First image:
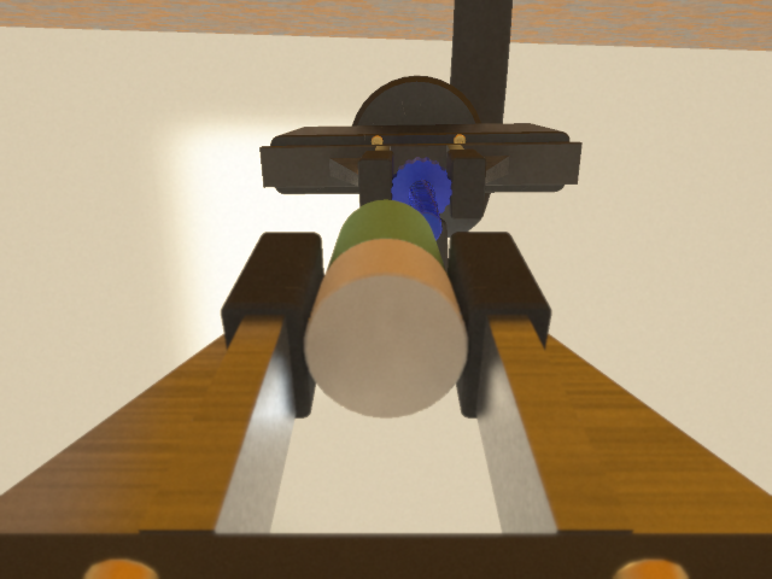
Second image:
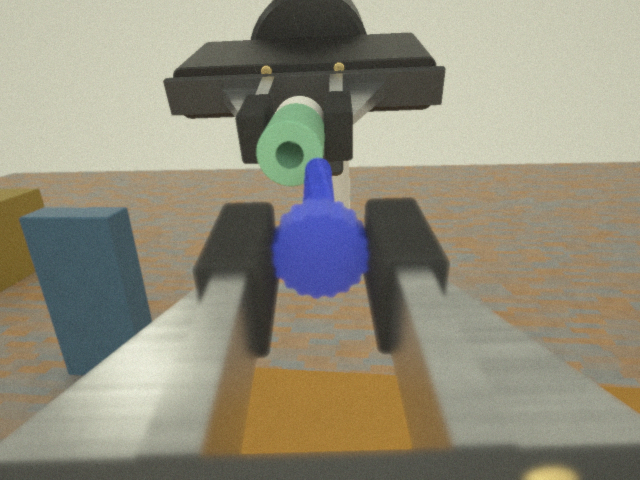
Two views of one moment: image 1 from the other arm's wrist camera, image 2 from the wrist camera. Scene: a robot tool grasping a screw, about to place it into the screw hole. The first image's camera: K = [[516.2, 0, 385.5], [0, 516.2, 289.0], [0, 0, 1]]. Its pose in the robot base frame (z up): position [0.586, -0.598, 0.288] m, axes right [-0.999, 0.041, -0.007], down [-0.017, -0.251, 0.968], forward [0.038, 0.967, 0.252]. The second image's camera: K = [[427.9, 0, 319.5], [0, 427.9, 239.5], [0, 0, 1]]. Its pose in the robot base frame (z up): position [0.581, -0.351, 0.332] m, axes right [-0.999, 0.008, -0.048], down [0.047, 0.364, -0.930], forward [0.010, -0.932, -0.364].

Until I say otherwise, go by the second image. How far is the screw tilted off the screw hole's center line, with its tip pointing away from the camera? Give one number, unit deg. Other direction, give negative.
-1
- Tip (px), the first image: (425, 228)
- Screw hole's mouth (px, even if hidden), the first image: (385, 248)
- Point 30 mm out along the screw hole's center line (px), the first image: (385, 217)
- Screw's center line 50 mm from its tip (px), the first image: (420, 187)
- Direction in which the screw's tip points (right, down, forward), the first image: [-0.04, 0.38, -0.93]
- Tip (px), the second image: (317, 169)
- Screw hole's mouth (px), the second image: (289, 155)
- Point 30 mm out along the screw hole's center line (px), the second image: (279, 188)
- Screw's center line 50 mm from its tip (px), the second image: (320, 256)
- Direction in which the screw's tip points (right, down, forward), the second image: [-0.02, -0.48, 0.88]
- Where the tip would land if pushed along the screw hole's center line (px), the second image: (318, 160)
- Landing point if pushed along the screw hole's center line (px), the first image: (428, 239)
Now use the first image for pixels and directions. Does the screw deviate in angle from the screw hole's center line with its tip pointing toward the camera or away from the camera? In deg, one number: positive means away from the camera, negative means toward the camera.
1
